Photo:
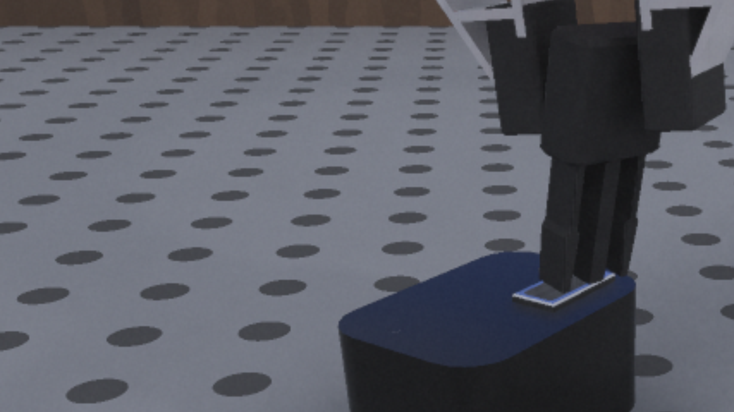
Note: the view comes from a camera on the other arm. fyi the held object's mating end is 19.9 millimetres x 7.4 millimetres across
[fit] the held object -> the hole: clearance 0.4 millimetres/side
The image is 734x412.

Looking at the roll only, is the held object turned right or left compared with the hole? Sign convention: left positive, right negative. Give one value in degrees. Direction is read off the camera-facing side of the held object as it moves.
12
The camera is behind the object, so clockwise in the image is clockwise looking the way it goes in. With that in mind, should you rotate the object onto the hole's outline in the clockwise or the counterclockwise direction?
Rotate it in the counterclockwise direction.
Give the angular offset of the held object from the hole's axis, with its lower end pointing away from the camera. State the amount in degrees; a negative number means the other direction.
5
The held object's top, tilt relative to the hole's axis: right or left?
right
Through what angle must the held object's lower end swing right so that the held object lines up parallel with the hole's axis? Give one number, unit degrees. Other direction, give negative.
8
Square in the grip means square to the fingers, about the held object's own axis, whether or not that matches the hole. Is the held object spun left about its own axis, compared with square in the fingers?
yes
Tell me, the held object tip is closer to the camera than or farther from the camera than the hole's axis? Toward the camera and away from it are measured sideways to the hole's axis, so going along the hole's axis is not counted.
closer
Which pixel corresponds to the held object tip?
[583, 276]
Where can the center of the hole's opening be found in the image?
[565, 283]
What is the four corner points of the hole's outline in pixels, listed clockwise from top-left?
[521, 293], [577, 266], [607, 273], [552, 301]
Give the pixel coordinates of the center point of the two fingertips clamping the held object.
[614, 123]
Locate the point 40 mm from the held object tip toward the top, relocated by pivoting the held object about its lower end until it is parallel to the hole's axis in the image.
[580, 67]
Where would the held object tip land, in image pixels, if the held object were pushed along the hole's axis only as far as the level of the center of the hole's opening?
[584, 319]
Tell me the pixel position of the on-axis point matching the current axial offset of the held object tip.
[564, 243]
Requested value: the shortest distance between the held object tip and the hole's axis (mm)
22 mm
